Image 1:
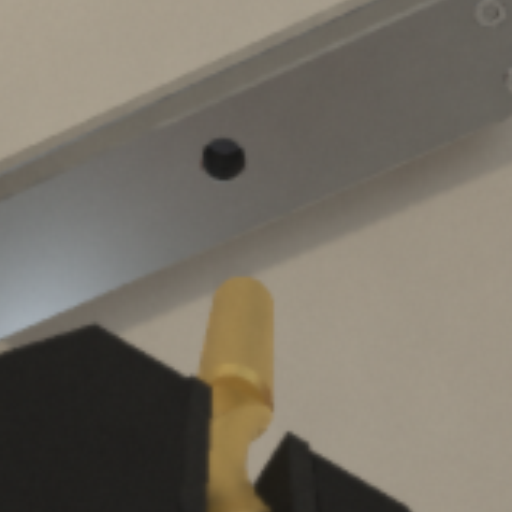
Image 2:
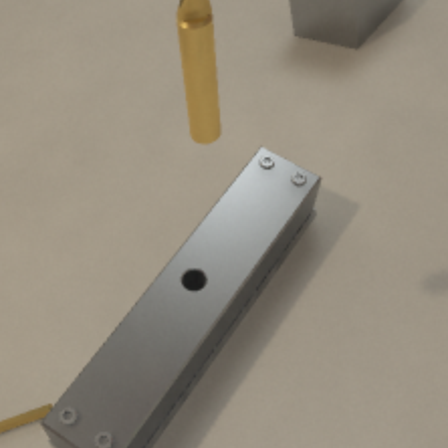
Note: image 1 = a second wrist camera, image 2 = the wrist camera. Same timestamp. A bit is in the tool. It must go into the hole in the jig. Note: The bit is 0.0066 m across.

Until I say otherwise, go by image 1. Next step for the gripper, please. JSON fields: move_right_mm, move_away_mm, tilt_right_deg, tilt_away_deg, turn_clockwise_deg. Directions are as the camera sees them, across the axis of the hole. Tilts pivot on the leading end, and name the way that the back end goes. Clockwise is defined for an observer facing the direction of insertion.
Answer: {"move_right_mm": -3.0, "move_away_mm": 1.4, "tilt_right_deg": 2, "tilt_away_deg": 8, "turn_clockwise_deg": 0}
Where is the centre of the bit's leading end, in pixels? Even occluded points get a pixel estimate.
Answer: [243, 305]
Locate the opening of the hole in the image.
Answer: [223, 160]
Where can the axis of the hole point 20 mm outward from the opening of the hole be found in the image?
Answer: [221, 199]
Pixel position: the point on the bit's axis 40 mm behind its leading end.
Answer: [225, 466]
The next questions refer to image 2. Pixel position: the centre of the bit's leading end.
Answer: [205, 135]
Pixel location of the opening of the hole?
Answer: [194, 279]
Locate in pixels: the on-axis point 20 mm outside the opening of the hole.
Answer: [194, 243]
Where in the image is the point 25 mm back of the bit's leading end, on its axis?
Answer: [196, 34]
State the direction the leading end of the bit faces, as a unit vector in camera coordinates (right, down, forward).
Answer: [0.10, 0.54, 0.83]
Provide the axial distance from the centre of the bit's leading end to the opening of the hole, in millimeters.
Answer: 59.4 mm
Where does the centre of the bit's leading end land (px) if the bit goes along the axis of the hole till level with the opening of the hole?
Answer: [200, 271]
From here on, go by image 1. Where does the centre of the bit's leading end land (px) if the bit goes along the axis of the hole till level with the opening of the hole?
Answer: [241, 152]
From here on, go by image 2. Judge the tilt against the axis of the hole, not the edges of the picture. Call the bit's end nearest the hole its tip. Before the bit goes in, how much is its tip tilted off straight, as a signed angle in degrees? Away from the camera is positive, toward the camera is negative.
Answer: -5°
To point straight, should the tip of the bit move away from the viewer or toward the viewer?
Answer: away
